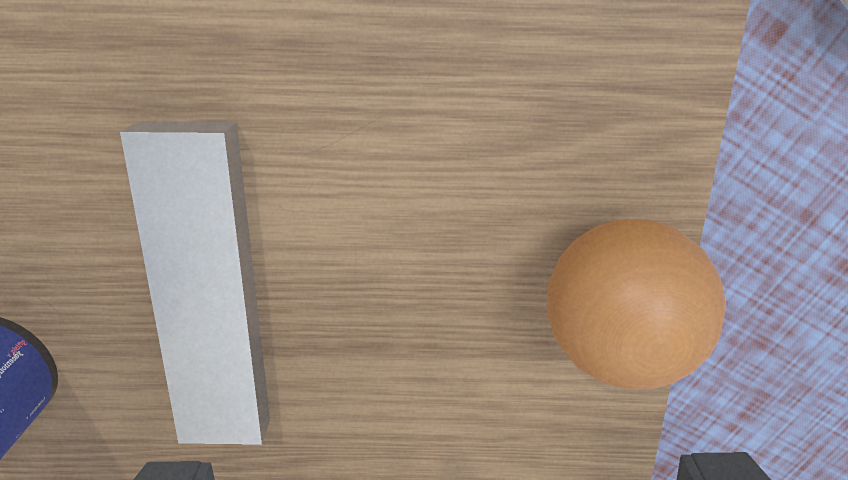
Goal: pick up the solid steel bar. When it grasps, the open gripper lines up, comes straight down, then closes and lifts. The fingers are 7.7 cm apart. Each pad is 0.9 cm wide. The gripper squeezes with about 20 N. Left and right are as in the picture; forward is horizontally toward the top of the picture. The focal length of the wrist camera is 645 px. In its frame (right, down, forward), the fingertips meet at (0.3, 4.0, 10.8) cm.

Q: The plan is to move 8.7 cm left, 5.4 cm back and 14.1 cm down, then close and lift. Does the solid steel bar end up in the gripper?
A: Yes.
